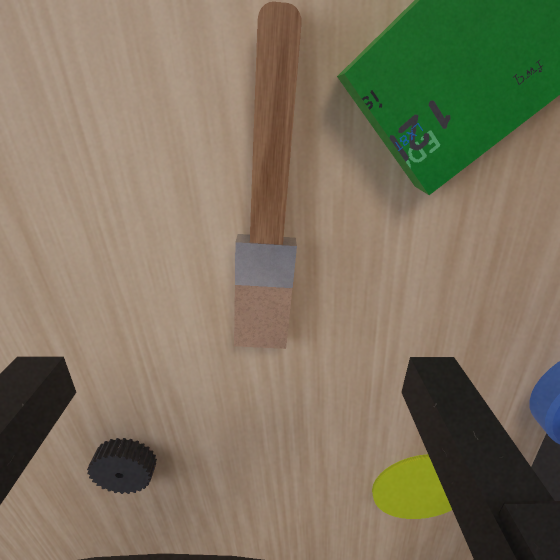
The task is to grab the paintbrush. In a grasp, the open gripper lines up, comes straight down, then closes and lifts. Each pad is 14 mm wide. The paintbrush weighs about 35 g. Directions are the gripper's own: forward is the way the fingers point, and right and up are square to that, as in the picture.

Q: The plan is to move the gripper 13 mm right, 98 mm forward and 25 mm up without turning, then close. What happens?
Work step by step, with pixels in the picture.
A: Open fingertips: [181, 204] and [375, 206]
Their height above the table: 7 mm
Way in: clear.
The fingers overlap it by 5 mm from their tips.
Width at the pads: 18 mm
Once gripped, the pads press on it head-on.
Weight: about 35 g
Center of mass: [267, 231], 15 mm horizontally from the middle of where it's gripped
The pads can hold that.
Answer: It's held firmly, and lifts cleanly.

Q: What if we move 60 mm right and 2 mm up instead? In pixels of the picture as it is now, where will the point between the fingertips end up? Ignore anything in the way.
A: [433, 368]

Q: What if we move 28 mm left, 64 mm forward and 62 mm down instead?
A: [204, 376]

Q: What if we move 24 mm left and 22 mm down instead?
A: [169, 423]

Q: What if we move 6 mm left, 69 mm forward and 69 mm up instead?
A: [232, 113]

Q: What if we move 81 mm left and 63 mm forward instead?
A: [77, 277]

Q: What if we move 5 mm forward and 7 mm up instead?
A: [240, 345]

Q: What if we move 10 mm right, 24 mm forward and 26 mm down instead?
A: [272, 379]
